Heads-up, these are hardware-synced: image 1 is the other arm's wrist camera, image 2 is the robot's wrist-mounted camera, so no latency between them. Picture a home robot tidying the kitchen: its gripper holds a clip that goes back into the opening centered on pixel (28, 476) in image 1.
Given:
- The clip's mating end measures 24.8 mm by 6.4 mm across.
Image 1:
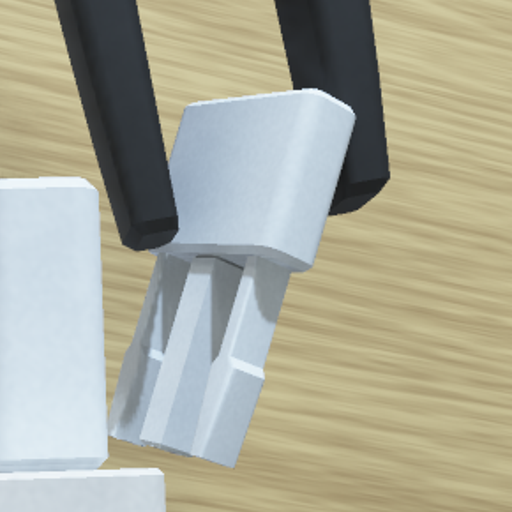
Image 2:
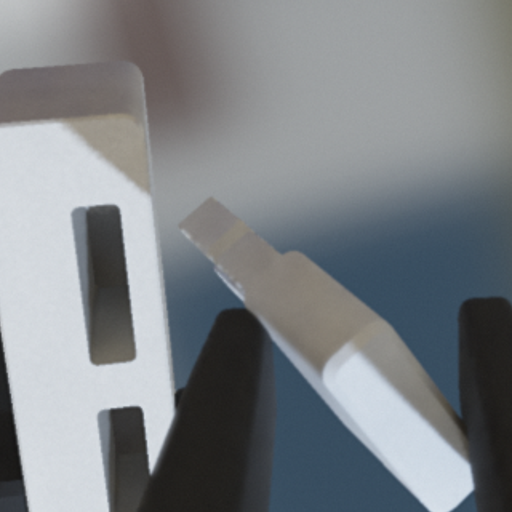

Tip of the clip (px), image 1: [166, 450]
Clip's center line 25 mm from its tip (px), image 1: [217, 277]
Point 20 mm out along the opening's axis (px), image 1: [23, 328]
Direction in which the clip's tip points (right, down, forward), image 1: [-0.29, 0.96, -0.06]
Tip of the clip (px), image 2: [237, 262]
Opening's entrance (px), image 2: [104, 286]
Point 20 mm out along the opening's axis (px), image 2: [101, 351]
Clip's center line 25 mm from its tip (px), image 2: [314, 333]
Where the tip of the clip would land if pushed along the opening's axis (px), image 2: [236, 254]
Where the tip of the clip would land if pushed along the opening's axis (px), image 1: [167, 472]
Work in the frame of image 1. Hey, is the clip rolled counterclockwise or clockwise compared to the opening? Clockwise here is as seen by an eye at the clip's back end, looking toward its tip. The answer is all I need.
Counterclockwise
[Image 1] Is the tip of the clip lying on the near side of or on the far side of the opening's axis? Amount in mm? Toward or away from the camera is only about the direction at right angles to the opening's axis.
4.2 mm to the far side
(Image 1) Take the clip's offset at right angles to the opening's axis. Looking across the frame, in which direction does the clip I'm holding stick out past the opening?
To the right.
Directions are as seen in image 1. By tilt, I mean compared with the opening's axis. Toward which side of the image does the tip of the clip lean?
Left
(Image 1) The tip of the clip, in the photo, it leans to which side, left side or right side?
left
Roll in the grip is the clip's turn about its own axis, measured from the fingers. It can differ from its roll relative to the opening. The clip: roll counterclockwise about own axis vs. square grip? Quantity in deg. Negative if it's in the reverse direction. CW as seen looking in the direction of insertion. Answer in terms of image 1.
+31.1
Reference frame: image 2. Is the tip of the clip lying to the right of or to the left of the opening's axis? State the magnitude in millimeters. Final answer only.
19.0 mm right
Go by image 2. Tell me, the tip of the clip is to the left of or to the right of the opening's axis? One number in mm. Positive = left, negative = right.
-19.0
